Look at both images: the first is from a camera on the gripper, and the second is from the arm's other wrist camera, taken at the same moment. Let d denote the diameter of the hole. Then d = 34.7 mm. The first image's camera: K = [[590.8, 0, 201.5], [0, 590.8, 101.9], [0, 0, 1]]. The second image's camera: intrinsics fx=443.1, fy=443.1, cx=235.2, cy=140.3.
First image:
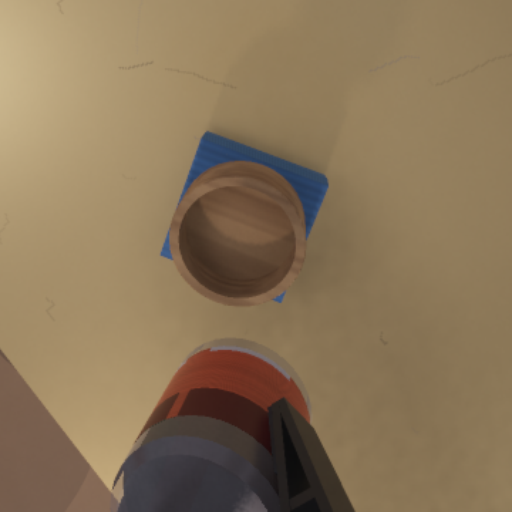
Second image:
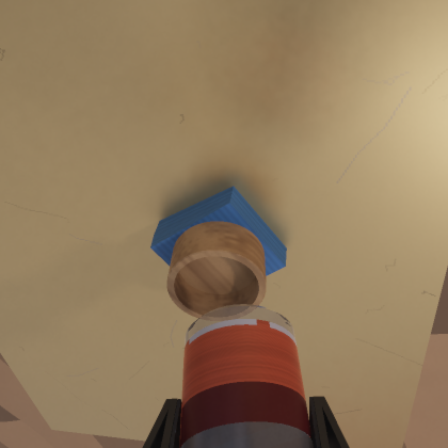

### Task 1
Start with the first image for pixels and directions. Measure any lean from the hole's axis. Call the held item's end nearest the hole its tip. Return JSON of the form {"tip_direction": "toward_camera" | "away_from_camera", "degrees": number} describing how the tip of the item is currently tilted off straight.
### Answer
{"tip_direction": "away_from_camera", "degrees": 2.2}

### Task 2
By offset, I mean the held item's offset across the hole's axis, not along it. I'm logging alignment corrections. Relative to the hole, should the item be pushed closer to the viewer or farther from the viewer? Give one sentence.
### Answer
It should be pushed closer to the viewer.

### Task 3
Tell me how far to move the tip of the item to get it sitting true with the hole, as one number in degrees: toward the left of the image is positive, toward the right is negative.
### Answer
7.4°

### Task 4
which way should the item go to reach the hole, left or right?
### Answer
left
